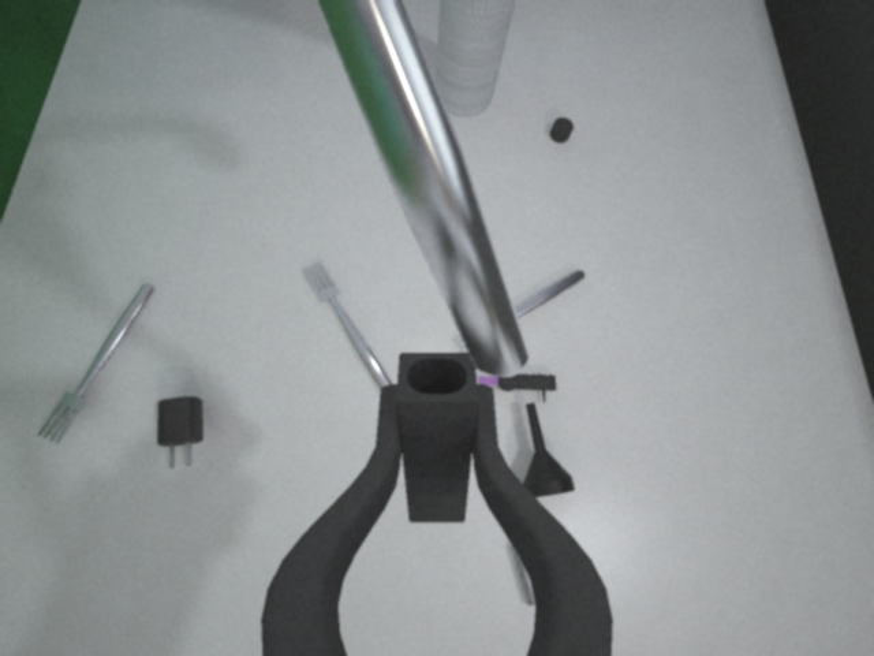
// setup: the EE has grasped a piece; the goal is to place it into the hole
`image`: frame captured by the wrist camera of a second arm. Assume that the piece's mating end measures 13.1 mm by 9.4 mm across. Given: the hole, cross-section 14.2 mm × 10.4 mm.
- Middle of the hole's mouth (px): (437, 375)
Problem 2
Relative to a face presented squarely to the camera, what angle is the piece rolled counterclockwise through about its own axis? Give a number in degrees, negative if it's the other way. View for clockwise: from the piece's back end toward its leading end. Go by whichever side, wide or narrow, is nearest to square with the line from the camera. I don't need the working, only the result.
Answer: -31
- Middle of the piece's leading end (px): (504, 366)
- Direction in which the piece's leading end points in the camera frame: [0.34, 0.66, 0.67]
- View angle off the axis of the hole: 39°
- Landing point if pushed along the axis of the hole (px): (503, 374)
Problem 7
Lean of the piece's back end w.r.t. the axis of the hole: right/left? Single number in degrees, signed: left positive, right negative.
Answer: +20
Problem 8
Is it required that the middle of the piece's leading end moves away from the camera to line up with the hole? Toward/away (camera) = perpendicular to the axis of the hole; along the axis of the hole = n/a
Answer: No
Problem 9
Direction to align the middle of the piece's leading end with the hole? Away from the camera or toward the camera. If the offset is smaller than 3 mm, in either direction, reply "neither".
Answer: neither
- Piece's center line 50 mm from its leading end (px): (429, 177)
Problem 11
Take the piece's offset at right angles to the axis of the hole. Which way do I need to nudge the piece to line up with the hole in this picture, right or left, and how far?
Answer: Left, 15.4 mm
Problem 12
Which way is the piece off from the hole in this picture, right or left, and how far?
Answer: Right, 15.4 mm
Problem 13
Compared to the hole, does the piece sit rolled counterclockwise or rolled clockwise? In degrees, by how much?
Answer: Clockwise, 20°
